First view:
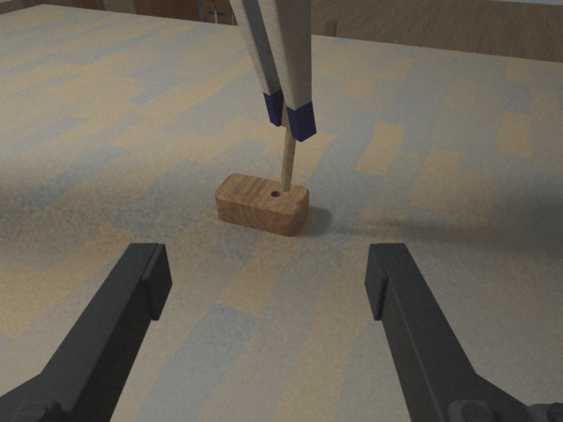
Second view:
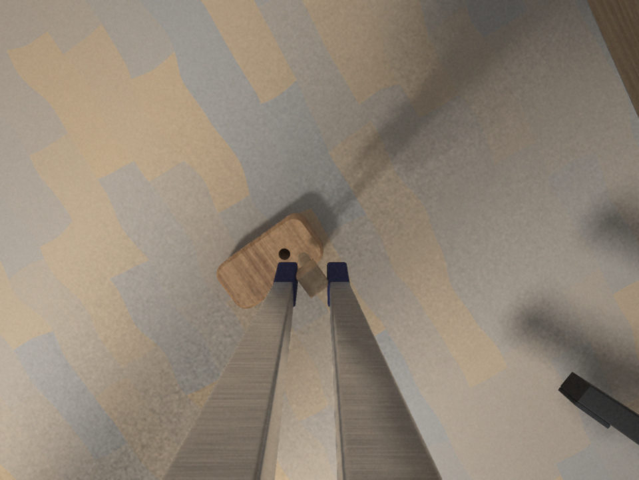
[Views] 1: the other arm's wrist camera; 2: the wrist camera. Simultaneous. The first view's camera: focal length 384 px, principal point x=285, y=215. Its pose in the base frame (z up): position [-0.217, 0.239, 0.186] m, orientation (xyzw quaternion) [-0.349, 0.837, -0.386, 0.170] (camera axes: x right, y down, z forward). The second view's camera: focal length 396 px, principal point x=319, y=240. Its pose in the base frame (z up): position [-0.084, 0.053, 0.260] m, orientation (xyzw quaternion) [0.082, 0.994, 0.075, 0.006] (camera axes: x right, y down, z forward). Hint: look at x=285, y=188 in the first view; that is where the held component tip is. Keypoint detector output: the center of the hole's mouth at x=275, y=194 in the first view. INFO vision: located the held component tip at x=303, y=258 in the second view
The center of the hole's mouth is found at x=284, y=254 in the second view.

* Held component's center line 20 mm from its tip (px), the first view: x=287, y=164
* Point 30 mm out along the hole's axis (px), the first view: x=274, y=157
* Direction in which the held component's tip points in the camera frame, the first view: [-0.09, 0.73, 0.68]
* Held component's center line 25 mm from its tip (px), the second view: x=306, y=265
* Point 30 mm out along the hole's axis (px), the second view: x=279, y=264
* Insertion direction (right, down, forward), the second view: [0.00, -0.15, 0.99]
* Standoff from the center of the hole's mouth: 11.9 mm
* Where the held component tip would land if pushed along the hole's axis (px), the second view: x=304, y=254
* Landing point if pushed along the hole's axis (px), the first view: x=285, y=202
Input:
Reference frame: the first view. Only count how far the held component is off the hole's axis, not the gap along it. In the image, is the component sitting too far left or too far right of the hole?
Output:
Right
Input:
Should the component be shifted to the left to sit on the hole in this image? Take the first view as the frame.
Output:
Yes
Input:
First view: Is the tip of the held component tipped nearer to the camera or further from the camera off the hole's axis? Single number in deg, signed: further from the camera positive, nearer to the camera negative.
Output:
3.3
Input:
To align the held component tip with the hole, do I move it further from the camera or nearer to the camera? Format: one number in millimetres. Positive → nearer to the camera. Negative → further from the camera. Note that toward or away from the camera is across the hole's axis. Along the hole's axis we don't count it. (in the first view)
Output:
-10.2
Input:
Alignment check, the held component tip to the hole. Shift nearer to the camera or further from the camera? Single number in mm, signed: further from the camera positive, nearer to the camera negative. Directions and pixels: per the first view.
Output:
10.2
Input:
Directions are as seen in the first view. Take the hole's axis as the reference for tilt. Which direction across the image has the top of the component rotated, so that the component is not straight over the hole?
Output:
Right
